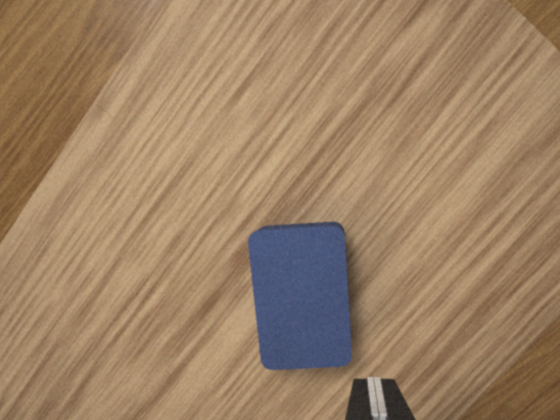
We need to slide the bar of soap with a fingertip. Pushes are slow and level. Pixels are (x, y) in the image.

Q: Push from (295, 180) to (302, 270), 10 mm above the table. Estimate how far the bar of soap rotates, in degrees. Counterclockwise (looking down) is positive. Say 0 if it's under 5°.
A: 0

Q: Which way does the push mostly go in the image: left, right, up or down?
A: down
